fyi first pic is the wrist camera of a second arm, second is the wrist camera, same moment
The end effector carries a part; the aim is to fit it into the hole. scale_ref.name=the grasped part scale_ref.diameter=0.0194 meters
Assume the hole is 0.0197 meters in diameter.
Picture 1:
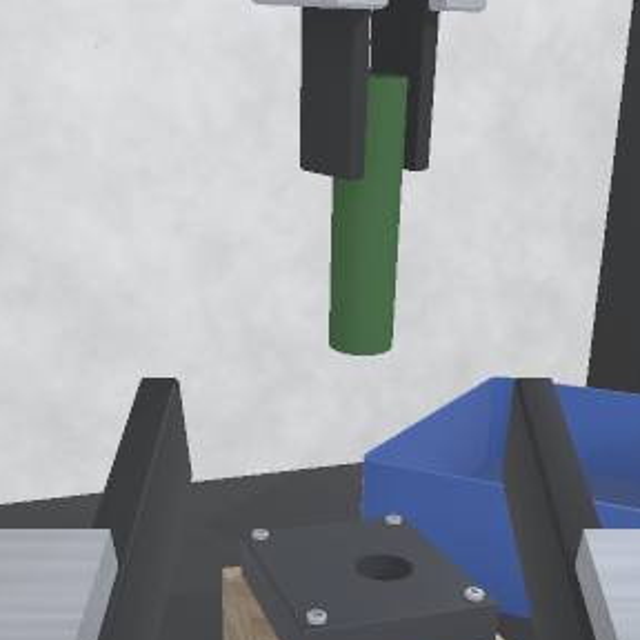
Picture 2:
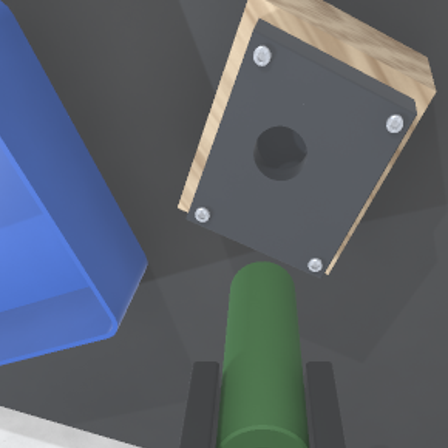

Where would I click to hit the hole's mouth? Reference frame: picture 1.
(383, 567)
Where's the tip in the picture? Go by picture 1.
(360, 344)
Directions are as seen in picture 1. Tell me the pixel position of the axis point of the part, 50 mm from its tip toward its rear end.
(367, 174)
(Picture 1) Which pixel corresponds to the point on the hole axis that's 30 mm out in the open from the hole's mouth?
(387, 478)
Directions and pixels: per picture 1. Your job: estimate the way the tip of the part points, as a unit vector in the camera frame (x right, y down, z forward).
[-0.03, 0.89, 0.46]
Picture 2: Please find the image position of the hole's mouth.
(280, 154)
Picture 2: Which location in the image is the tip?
(262, 292)
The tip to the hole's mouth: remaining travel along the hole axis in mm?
70.2 mm
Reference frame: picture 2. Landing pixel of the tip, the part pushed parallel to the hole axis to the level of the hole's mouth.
(283, 188)
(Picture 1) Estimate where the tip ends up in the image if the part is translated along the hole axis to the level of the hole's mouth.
(352, 555)
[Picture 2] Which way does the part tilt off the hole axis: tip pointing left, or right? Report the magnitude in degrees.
Left, 5°
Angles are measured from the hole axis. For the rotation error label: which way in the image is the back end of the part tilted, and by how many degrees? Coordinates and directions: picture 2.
Right, 5°
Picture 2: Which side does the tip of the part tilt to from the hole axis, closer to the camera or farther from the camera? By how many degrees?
Farther, 8°
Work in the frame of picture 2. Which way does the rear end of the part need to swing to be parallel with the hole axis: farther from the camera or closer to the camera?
Farther
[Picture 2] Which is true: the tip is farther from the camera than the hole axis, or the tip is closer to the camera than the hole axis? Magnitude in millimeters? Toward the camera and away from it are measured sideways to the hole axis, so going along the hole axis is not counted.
Farther, 12.2 mm
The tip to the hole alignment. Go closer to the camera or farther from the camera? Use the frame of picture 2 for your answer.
Closer
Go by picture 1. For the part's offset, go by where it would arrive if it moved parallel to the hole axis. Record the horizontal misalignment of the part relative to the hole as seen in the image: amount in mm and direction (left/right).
10.3 mm left
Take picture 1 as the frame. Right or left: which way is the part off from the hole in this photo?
It's off to the left.
